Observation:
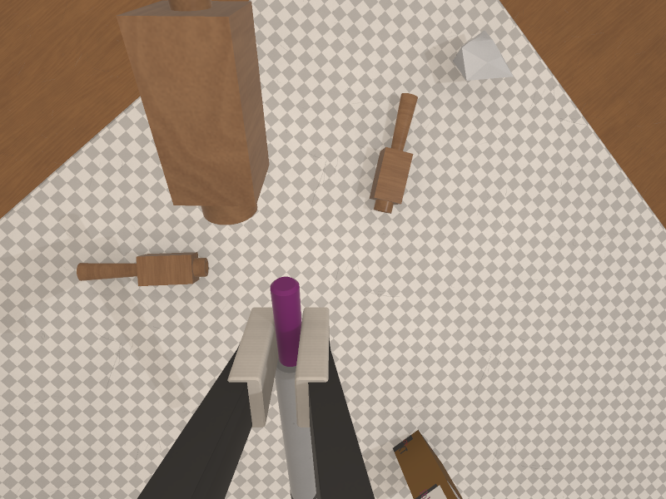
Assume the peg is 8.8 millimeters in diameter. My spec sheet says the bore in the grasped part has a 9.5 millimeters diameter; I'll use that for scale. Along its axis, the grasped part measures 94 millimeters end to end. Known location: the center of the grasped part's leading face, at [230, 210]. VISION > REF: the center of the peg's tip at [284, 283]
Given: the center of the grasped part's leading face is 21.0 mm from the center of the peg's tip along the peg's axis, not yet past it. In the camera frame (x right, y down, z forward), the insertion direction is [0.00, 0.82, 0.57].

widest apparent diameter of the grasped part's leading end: 55 px
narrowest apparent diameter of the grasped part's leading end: 28 px
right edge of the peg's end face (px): [295, 281]
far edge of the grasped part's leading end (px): [230, 196]
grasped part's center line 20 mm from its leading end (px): [217, 142]
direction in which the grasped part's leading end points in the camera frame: [-0.01, 0.78, 0.63]
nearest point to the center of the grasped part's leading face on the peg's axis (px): [278, 223]
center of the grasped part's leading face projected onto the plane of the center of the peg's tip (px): [241, 269]

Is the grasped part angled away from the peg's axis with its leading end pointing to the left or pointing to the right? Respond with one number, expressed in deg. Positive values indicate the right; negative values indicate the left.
+1

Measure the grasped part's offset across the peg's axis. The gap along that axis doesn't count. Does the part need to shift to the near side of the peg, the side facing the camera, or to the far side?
near

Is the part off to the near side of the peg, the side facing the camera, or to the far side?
far

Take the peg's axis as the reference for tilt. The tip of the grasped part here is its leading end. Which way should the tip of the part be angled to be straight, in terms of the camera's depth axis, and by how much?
Toward the camera, 4°

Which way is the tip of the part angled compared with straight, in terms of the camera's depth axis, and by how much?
Away from the camera, 4°

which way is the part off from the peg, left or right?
left

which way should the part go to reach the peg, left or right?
right
